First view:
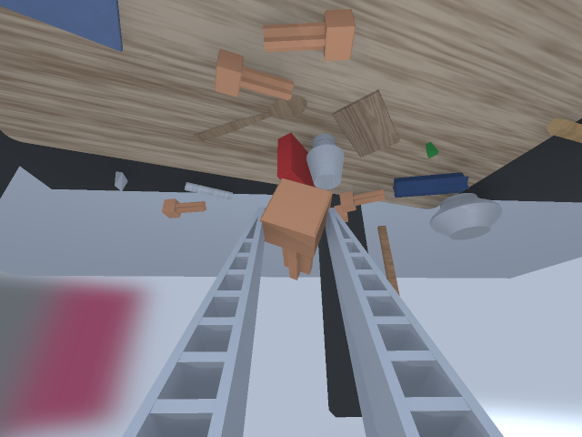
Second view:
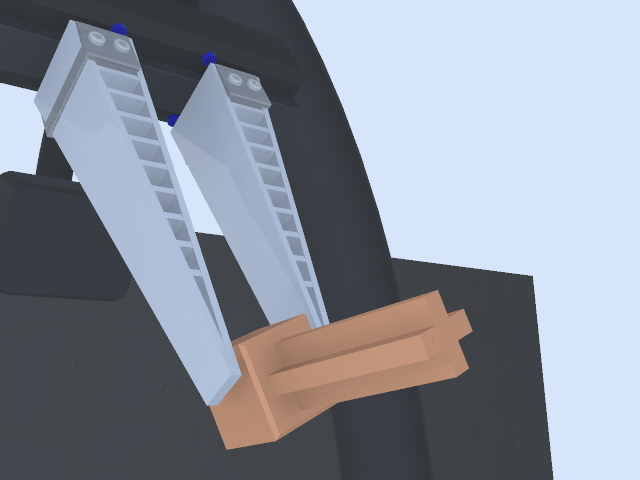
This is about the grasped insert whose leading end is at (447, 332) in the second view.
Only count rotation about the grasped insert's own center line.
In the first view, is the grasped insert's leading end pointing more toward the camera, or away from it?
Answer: Away
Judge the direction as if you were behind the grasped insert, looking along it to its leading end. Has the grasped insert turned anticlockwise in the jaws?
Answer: No
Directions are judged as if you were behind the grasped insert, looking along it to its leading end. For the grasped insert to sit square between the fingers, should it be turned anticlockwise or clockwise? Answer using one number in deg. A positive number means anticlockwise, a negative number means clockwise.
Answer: 21
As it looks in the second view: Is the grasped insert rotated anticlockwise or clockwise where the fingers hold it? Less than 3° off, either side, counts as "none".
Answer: Anticlockwise
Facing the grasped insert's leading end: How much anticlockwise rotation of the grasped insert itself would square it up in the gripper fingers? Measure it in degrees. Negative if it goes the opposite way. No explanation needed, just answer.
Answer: -21
